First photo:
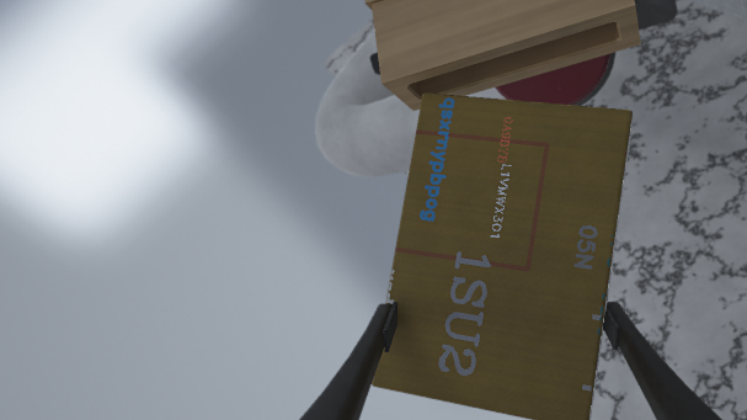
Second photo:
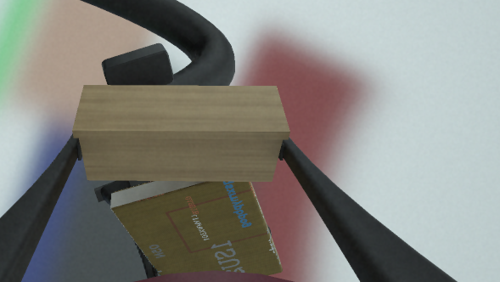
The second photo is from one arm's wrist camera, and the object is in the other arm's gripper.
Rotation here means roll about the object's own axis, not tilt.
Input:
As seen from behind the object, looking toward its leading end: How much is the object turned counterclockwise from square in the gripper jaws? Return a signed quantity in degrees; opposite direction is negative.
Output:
14
